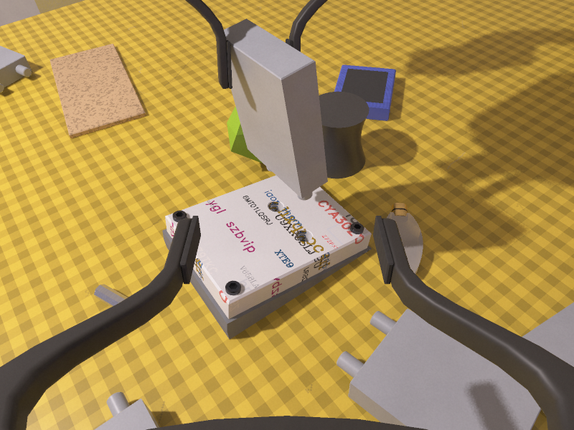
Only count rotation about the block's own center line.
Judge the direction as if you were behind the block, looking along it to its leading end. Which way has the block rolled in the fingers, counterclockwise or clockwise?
Counterclockwise

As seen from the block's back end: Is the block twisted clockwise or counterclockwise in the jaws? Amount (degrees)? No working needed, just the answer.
Counterclockwise, 23°

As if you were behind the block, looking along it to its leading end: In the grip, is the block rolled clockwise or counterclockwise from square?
Counterclockwise
